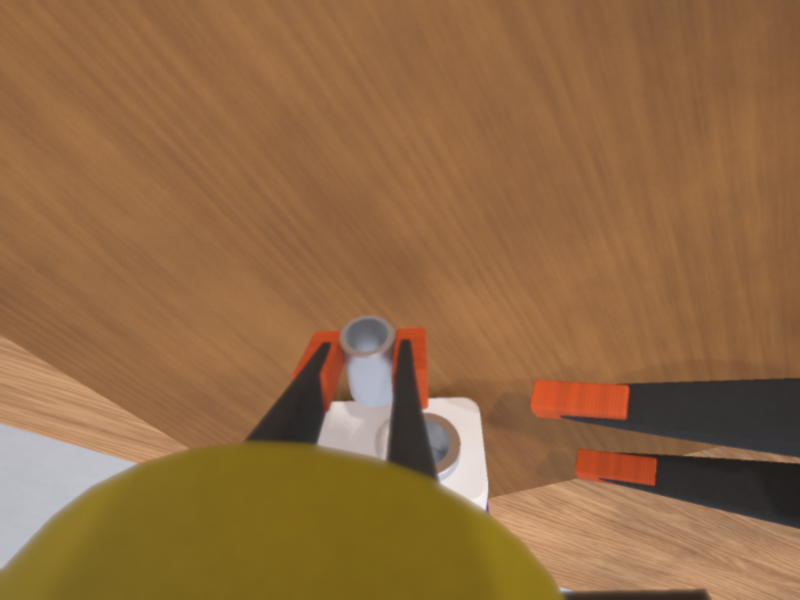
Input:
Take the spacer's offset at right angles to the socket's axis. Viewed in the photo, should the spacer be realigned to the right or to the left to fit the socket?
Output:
Right
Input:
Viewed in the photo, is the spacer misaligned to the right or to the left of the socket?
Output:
Left
